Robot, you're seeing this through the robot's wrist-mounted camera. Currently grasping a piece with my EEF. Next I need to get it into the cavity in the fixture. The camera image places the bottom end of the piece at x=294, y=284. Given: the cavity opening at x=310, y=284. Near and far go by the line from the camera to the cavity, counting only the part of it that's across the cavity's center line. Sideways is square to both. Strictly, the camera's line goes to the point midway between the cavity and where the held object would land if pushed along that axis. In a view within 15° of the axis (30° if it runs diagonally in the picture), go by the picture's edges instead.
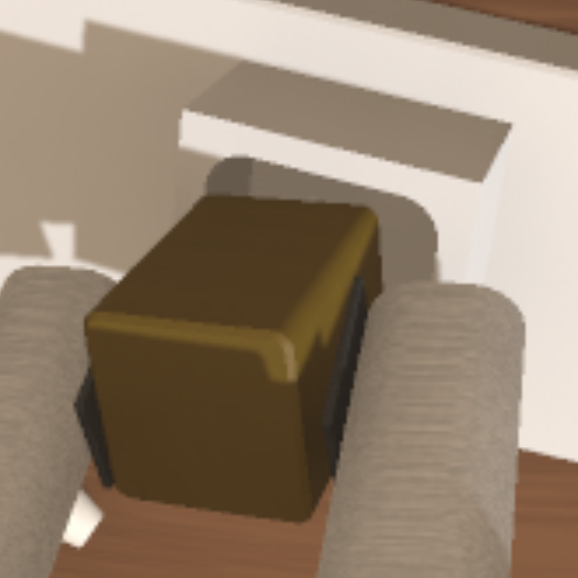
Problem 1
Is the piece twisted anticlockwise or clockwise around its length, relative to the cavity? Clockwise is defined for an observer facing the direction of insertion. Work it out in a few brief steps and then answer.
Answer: Across its leading end, its midline runs from x=213, y=276 to x=379, y=291
Matched to the cavity, that would run from x=212, y=261 to x=379, y=306
So it's rolled about 11° anticlockwise
=> anticlockwise
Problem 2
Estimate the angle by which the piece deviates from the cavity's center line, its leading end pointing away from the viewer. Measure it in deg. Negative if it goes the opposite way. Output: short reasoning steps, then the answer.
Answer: Leading end at x=294, y=284
20 mm back along its center line: x=218, y=390
If it were straight, that would be at x=218, y=390
The difference has a component of 0.0 px toward the viewer
At about 9.2 px/mm, that's 0.0 / 9.2 = 0.0 mm
Its back end leans asin(0.0 / 20) = 0° that way
=> 0
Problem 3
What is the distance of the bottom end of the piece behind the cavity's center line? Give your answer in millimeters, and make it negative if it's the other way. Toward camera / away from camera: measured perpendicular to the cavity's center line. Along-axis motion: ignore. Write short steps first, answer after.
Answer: Leading end at x=294, y=284, cavity at x=310, y=284
Gap along the axis ≈ 1.6 mm
Pushed straight in, it lands at x=299, y=276
Its miss has a component of 0.2 px toward the viewer
Scale that way ≈ 8.58 px/mm
Offset = 0.2 / 8.58 = 0.0 mm
=> 0.0
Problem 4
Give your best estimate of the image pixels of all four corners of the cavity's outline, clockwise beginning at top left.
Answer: x=208, y=146, x=444, y=205, x=411, y=414, x=193, y=353
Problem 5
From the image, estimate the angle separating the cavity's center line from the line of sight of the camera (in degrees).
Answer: 33°
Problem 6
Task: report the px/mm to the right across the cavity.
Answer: 10.3
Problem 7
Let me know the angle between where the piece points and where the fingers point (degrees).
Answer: 16°
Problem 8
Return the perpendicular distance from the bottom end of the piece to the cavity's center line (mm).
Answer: 1.3 mm
